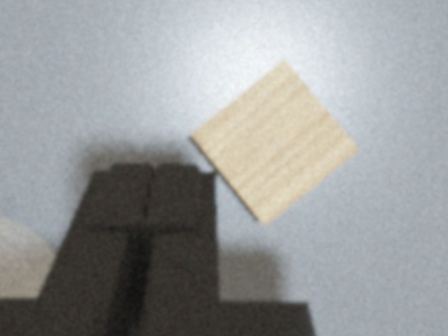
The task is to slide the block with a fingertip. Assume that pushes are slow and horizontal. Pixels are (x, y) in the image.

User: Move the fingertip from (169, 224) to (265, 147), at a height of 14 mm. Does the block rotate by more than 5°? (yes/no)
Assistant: no
